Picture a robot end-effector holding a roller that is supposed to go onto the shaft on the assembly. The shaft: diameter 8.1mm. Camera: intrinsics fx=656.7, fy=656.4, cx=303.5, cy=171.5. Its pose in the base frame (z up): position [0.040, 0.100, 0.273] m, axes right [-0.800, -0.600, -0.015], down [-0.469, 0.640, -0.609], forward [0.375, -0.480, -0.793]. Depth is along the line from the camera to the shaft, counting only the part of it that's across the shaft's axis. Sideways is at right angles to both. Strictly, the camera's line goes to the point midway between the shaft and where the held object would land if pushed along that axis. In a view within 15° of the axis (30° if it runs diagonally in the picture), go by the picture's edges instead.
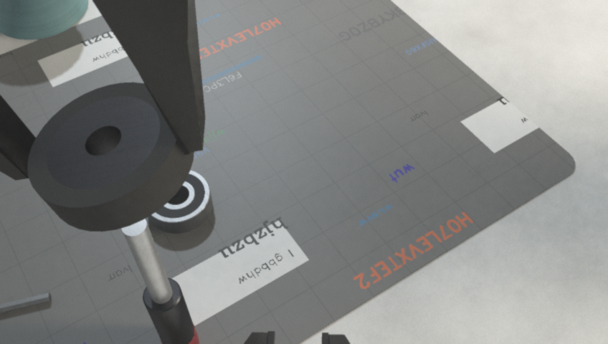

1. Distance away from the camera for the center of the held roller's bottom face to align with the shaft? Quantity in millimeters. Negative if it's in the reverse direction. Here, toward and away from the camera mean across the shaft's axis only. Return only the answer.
4
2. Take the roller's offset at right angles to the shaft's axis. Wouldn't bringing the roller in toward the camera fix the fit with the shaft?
No
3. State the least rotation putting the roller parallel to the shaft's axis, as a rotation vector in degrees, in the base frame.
[7, -9, 0]
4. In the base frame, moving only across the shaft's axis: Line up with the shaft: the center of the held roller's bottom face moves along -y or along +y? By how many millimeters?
1 mm +y
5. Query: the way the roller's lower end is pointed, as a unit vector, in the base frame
[-0.15, -0.12, -0.98]
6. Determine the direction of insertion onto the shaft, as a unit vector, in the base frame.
[0.00, 0.00, -1.00]
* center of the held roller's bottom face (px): [122, 168]
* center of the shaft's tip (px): [134, 225]
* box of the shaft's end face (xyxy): [121, 214, 146, 236]
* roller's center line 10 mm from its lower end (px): [106, 145]
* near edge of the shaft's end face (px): [137, 234]
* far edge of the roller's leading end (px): [104, 121]
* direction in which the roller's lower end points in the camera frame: [0.20, 0.59, 0.78]
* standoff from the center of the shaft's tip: 33 mm
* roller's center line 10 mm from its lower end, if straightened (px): [113, 145]
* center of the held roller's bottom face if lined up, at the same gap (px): [108, 161]
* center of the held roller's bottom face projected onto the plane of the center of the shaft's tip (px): [146, 231]
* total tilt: 11.0°
